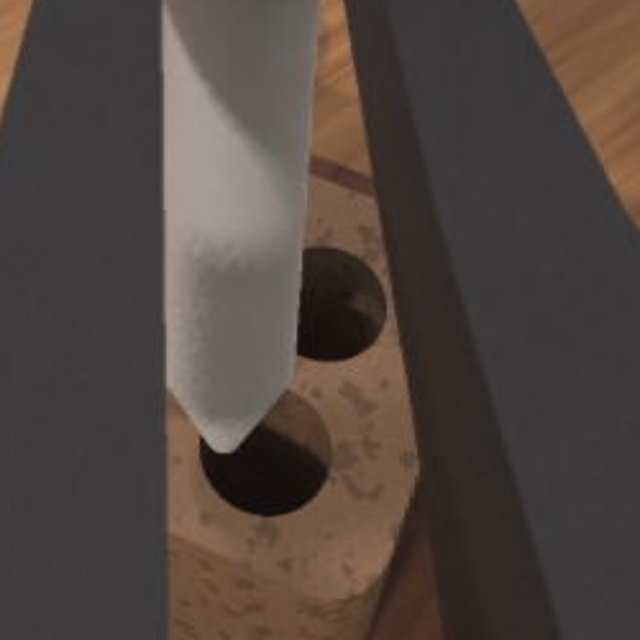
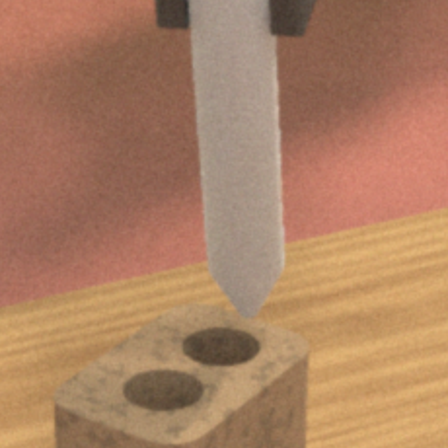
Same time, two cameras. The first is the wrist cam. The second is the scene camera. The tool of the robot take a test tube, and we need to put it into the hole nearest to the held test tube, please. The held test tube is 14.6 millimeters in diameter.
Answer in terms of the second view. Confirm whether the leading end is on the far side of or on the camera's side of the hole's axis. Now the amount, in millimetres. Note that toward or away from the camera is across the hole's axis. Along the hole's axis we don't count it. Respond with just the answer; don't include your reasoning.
1.0 mm to the far side
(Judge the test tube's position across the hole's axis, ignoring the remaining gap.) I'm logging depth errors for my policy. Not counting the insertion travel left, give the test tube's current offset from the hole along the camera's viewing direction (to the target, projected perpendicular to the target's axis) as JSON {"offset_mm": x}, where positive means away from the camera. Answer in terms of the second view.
{"offset_mm": 1.0}
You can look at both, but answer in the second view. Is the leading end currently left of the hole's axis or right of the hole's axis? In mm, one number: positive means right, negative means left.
5.2
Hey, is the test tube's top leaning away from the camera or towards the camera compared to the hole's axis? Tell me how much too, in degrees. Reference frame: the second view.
16 degrees towards
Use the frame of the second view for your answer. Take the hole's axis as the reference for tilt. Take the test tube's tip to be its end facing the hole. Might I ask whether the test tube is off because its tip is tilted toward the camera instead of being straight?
No
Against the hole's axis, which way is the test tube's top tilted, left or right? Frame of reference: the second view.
left
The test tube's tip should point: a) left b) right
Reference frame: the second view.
a
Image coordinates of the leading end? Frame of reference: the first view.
(223, 439)
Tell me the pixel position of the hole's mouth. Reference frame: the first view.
(265, 448)
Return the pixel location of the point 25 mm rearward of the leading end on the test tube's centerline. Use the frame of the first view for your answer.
(229, 278)
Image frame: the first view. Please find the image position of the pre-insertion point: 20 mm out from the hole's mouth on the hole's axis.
(273, 375)
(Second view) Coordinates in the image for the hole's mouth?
(221, 346)
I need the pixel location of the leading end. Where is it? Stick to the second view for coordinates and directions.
(248, 311)
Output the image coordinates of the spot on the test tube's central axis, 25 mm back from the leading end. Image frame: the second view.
(243, 217)
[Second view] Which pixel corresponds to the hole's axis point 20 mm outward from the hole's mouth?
(222, 255)
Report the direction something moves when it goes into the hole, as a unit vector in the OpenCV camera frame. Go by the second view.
[-0.05, 0.86, 0.50]
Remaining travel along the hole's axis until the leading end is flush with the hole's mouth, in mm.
7.3 mm
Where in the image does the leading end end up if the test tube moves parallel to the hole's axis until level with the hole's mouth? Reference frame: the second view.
(248, 344)
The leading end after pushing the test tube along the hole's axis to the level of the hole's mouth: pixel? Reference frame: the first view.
(222, 464)
